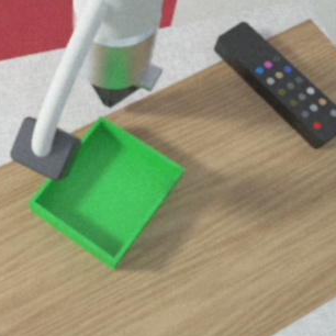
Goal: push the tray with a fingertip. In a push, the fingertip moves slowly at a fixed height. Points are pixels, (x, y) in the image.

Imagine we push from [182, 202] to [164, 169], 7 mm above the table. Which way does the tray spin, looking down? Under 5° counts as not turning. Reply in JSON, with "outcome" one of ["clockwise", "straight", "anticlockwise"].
{"outcome": "anticlockwise"}
